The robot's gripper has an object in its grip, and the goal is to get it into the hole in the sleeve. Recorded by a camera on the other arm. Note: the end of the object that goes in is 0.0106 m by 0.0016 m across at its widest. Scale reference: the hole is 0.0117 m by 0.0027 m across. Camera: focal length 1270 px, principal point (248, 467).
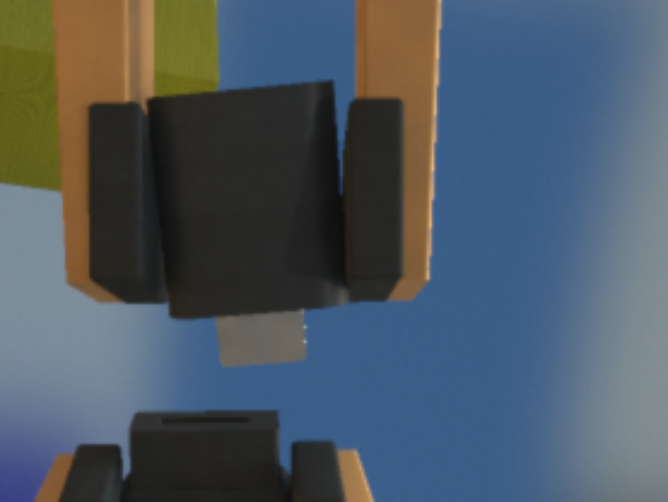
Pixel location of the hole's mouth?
(205, 420)

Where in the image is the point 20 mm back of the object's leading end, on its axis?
(249, 196)

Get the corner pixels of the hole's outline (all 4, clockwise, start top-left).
(161, 418), (249, 417), (249, 422), (159, 423)

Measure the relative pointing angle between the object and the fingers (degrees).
15.3

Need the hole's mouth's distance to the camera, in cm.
16.7 cm

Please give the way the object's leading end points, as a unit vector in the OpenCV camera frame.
[0.09, 0.96, 0.28]

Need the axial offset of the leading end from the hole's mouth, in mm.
9

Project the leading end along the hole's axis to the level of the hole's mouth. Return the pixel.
(264, 436)

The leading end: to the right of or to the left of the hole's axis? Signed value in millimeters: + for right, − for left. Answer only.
8

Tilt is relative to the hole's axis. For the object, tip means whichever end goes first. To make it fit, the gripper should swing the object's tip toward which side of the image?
Left

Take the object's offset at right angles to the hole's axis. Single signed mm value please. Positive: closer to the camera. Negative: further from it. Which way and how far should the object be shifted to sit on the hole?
-9
